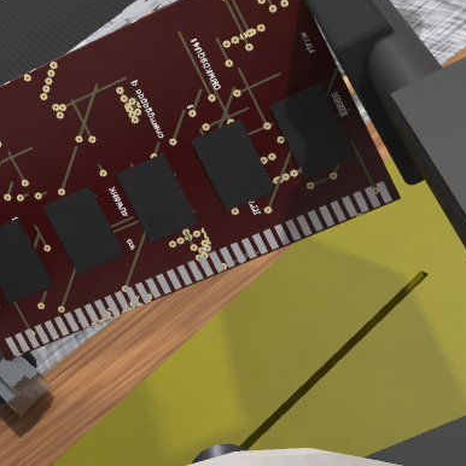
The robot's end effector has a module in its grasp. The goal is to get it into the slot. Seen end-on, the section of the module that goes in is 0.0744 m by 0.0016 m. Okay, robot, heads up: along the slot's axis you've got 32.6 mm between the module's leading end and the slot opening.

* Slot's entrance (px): [284, 408]
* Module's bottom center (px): [194, 282]
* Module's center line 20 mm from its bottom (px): [142, 180]
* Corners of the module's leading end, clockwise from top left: [16, 353], [390, 199], [392, 202], [14, 358]
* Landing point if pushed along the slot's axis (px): [284, 408]
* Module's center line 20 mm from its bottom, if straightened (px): [133, 196]
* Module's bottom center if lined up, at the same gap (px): [194, 282]
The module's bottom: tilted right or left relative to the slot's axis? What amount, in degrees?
8° left
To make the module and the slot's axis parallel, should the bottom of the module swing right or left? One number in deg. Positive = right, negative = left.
+8
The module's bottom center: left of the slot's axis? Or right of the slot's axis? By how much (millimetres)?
0.0 mm
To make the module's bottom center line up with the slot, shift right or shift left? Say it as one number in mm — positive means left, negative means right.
0.0
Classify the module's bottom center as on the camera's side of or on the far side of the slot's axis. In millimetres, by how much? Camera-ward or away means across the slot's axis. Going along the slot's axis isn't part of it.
0.0 mm
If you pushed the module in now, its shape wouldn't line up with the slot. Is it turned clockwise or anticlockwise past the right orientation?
It's turned clockwise past it.
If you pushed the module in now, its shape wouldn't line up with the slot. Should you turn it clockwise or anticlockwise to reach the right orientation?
Turn it anticlockwise.
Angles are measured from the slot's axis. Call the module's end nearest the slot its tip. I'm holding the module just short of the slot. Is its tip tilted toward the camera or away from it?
Toward the camera.
